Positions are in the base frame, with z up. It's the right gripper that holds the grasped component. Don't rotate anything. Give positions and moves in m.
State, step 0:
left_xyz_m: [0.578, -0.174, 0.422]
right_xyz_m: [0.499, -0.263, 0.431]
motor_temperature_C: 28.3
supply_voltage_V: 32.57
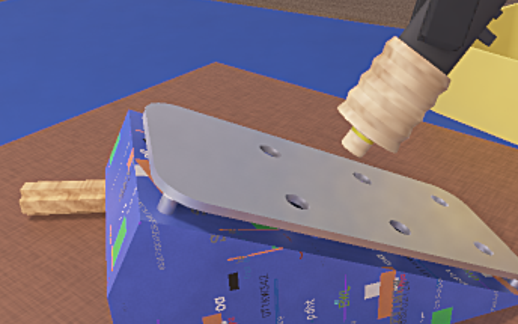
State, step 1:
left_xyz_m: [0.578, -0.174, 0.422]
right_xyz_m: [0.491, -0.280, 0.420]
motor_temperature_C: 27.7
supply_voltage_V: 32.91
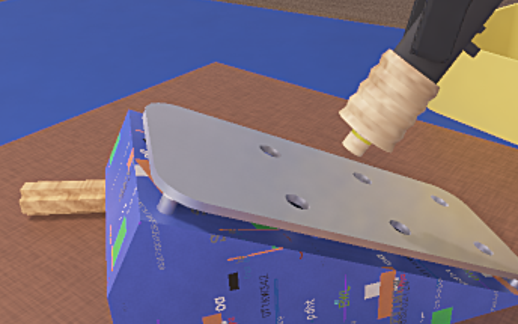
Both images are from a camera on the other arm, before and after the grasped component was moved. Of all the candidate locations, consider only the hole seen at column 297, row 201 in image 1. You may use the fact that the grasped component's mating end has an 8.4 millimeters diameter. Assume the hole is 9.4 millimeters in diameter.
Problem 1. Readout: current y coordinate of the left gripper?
-0.174 m

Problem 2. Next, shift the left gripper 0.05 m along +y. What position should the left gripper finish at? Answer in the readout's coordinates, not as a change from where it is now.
[0.578, -0.124, 0.422]

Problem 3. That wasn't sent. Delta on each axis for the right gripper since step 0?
[-0.008, -0.017, -0.011]
